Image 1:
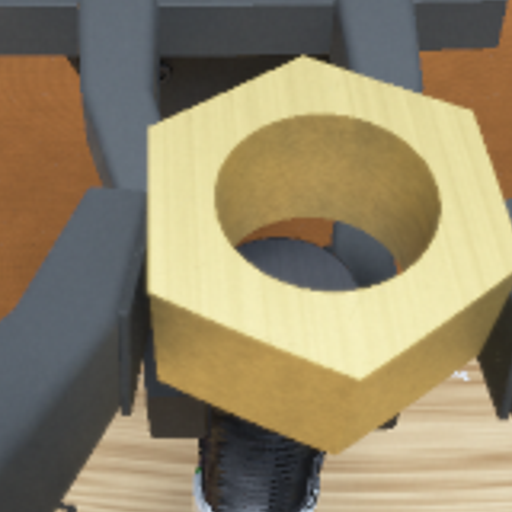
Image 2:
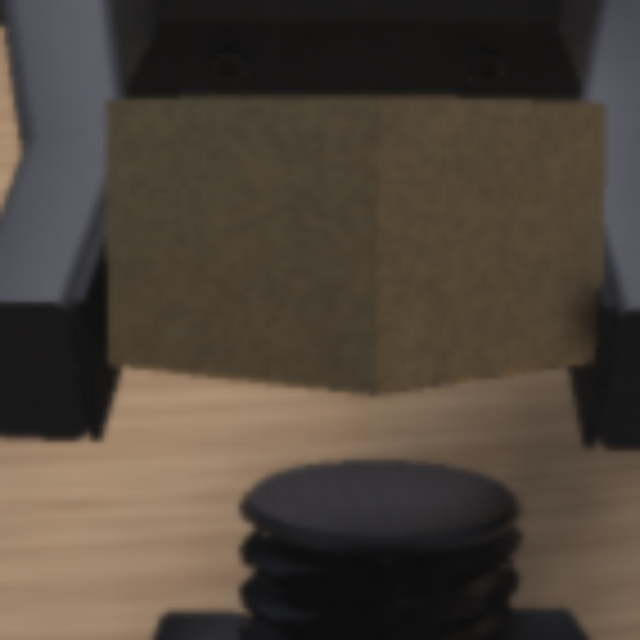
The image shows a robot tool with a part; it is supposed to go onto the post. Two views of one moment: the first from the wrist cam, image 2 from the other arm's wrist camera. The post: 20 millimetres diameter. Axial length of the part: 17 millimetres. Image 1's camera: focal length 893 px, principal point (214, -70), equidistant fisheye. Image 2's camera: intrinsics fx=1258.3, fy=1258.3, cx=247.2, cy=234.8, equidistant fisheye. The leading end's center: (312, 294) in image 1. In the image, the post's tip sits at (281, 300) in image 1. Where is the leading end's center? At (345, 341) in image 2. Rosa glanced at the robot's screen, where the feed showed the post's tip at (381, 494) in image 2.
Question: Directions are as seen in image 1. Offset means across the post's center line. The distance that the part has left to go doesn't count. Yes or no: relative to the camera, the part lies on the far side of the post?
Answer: No
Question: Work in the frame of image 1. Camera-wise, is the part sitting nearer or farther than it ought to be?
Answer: nearer
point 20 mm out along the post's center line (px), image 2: (386, 202)
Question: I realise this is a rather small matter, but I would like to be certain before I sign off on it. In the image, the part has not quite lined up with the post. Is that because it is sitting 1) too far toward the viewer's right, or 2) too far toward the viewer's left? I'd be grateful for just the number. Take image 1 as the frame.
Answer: 1
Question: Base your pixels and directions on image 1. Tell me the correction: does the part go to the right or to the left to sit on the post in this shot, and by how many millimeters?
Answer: To the left, 3 millimeters
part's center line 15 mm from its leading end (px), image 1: (326, 209)
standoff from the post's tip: 10 mm
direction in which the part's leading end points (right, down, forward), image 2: [0.00, 1.00, 0.09]
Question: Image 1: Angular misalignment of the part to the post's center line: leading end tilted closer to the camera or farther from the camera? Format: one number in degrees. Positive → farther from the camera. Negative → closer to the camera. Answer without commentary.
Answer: 0
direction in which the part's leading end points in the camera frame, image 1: [0.00, 0.82, 0.58]
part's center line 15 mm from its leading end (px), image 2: (347, 130)
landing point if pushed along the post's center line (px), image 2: (343, 473)
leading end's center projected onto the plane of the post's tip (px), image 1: (304, 338)
